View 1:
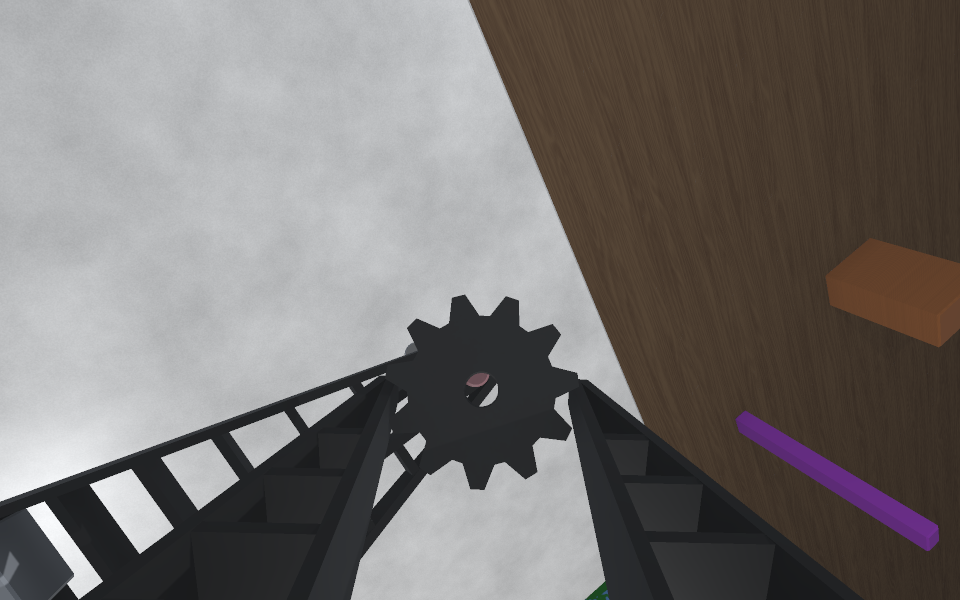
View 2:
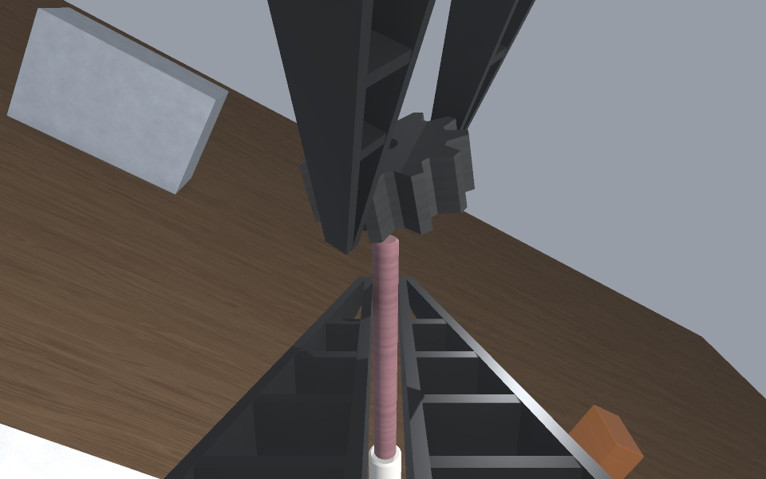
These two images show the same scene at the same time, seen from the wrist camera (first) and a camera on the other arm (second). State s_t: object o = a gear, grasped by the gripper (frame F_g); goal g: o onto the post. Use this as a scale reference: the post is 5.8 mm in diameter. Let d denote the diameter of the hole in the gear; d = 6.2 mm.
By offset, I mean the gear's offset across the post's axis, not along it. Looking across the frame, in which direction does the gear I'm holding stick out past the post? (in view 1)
To the left.
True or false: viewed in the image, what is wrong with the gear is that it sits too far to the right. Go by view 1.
False
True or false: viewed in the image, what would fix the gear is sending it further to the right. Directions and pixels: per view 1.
True
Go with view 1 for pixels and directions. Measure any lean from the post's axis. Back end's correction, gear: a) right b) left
a
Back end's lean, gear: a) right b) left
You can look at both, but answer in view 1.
b
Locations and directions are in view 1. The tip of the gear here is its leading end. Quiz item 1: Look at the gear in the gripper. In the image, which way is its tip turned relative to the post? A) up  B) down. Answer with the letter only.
B
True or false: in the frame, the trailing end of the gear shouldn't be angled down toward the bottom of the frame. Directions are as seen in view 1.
False
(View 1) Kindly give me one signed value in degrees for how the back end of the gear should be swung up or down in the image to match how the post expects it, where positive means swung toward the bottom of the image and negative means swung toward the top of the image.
+4.9°
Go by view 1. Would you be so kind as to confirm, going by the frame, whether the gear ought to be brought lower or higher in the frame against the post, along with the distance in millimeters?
Higher, 2.5 mm
